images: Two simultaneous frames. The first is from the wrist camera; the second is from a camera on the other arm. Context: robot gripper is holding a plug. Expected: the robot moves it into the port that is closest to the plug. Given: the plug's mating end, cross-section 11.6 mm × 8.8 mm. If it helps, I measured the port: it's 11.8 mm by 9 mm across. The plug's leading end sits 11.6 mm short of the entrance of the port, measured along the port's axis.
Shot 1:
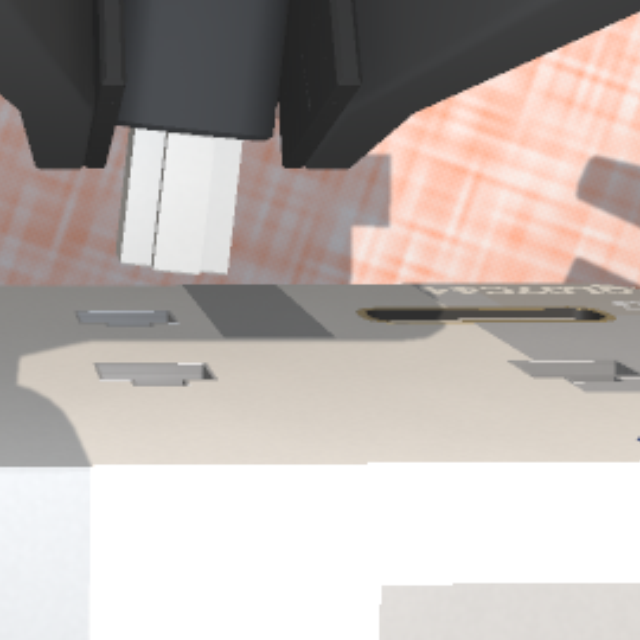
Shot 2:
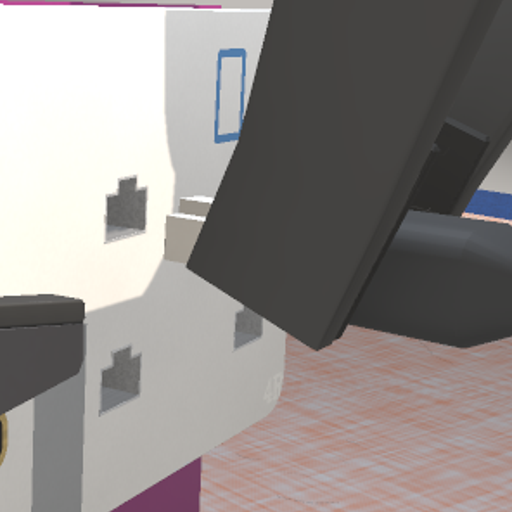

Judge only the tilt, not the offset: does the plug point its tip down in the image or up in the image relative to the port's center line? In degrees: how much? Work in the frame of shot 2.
up, 1°

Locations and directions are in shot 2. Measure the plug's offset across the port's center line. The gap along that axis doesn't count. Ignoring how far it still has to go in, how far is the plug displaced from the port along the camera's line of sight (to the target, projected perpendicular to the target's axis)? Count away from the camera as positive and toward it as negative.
-2 mm

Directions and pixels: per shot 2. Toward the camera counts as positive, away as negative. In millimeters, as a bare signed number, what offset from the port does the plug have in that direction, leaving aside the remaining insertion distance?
2

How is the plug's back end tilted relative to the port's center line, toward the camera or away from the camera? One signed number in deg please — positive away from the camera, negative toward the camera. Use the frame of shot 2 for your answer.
-6

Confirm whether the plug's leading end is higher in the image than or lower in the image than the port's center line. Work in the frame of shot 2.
lower

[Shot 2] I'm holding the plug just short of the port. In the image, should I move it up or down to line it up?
up

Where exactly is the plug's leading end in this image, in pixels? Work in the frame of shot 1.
[170, 264]

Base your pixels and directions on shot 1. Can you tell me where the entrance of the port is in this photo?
[154, 371]

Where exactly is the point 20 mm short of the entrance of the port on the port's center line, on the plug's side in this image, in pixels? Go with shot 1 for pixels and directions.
[155, 189]

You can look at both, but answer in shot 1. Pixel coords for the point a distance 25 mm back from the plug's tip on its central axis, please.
[195, 38]

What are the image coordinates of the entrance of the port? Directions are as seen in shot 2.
[126, 214]

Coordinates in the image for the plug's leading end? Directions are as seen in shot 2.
[186, 233]

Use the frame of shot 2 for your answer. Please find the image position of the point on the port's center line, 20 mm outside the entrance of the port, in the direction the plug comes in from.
[244, 230]

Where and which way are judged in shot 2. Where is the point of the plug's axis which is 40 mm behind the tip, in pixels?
[450, 278]

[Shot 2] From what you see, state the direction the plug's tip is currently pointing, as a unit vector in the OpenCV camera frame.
[-0.72, -0.11, 0.68]

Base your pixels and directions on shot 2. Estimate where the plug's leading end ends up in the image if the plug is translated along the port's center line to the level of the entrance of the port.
[120, 223]

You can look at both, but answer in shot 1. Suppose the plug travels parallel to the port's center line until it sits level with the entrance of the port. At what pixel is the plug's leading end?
[169, 368]
